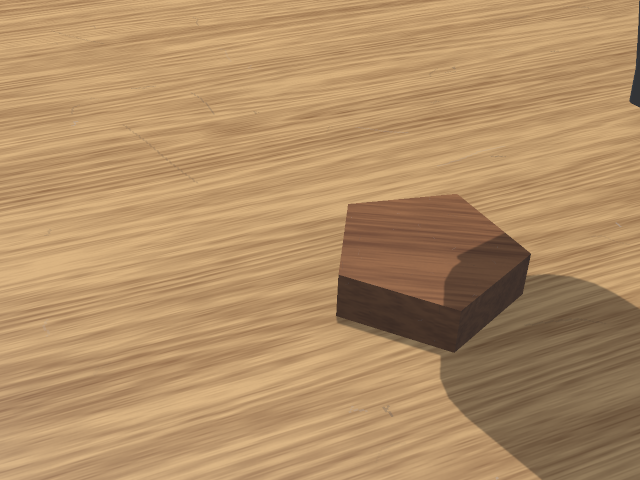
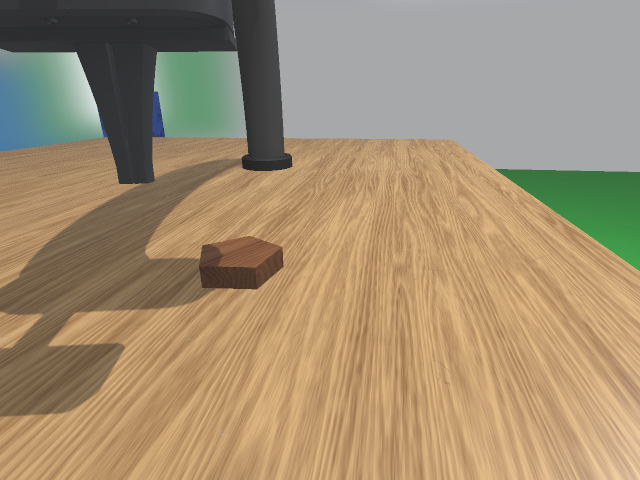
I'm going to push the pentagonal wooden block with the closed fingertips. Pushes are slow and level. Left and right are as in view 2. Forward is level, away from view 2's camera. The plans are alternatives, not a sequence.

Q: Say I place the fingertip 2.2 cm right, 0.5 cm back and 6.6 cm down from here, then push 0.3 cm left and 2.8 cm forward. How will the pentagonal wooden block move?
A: It slides, and turns clockwise by about 20° (seen from above).

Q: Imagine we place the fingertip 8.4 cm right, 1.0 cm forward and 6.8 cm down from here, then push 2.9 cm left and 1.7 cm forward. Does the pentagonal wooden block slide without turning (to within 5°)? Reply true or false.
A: true

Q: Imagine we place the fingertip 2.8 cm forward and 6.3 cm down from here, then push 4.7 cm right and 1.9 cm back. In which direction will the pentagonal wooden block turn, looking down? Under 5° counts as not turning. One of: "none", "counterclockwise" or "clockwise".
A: counterclockwise

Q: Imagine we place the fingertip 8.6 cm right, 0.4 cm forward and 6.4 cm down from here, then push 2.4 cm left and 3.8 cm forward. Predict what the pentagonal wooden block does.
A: It slides, and turns counterclockwise by about 30° (seen from above).

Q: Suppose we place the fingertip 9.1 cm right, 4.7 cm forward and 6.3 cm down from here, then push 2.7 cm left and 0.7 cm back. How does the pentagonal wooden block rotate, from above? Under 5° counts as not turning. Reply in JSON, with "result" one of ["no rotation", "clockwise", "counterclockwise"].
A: {"result": "no rotation"}

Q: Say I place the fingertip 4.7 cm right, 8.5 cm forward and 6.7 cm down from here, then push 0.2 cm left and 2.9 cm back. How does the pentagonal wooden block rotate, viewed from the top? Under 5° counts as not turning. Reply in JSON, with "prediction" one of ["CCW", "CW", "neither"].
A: {"prediction": "neither"}

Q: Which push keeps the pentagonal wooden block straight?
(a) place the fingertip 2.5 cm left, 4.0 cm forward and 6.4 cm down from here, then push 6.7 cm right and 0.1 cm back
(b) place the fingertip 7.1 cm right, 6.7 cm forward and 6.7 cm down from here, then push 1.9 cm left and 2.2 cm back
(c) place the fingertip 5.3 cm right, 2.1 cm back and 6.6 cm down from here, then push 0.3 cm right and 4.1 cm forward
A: (b)
